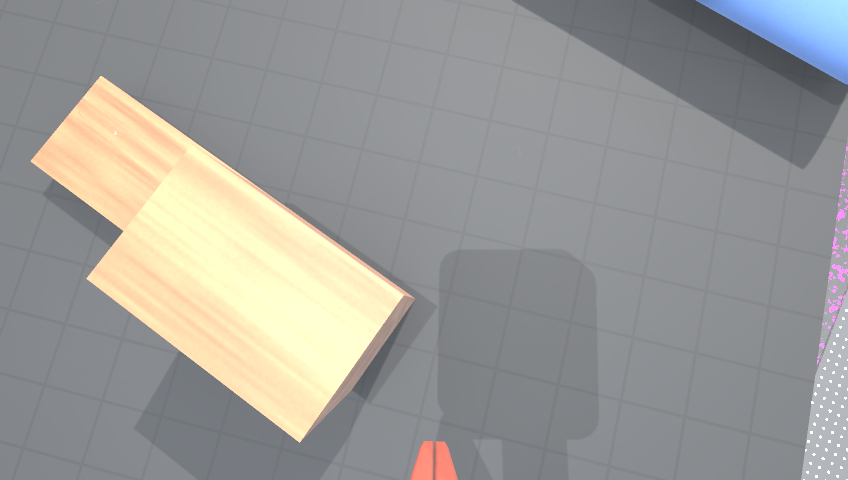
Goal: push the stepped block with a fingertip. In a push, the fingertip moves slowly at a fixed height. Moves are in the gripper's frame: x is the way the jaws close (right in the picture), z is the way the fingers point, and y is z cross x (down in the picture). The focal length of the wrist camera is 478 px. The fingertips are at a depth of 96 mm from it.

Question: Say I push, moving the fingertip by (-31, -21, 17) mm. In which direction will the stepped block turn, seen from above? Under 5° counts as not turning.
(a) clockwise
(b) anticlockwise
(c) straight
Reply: c

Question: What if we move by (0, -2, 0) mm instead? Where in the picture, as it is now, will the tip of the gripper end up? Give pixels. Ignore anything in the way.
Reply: (434, 439)

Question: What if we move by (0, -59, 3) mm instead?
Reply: (436, 167)

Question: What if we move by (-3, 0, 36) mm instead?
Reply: (424, 326)

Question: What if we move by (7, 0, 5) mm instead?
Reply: (465, 425)

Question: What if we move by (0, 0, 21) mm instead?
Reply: (434, 369)

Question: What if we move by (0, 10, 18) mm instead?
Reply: (434, 408)
